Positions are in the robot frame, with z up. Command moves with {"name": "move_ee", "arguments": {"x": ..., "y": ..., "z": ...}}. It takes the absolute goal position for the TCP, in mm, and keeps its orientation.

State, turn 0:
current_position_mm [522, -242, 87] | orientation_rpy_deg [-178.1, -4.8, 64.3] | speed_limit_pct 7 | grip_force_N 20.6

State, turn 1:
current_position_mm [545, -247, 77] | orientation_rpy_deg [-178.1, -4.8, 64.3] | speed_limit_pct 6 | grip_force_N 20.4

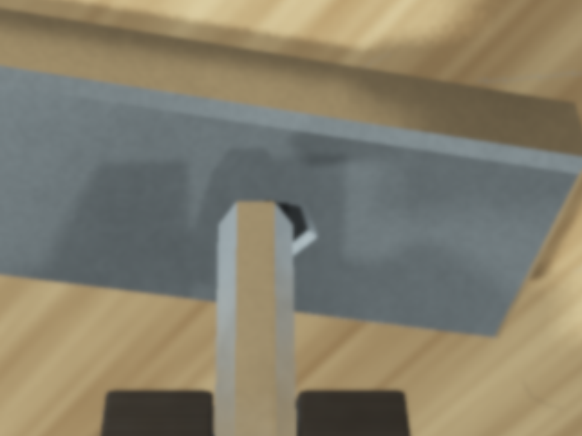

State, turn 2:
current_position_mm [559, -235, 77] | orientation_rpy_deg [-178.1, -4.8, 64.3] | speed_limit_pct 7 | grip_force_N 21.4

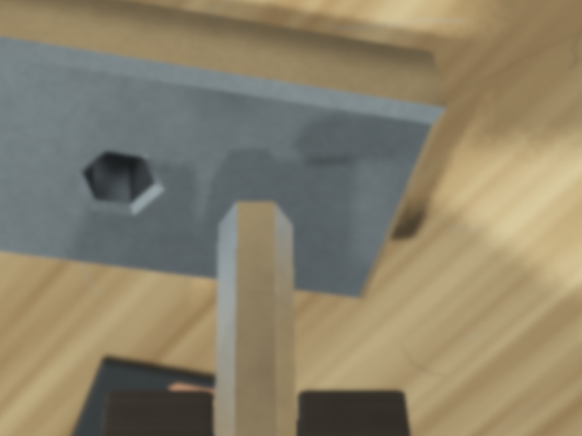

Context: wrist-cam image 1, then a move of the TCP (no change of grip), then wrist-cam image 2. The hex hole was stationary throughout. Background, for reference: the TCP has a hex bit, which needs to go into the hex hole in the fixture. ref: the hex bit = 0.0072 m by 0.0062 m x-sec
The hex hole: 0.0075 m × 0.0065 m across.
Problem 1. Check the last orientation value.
[-178.1, -4.8, 64.3]
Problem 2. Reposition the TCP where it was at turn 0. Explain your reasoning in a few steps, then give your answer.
Now at [559, -235, 77]
Move by [-37, -7, 10]
x: 559 - 37 = 522
y: -235 - 7 = -242
z: 77 + 10 = 87
Answer: {"name": "move_ee", "arguments": {"x": 522, "y": -242, "z": 87}}
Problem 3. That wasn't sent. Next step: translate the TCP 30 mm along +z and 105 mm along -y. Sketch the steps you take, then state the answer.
Now at [559, -235, 77]
Move by [0, -105, 30]
x: 559 + 0 = 559
y: -235 - 105 = -340
z: 77 + 30 = 107
Answer: {"name": "move_ee", "arguments": {"x": 559, "y": -340, "z": 107}}
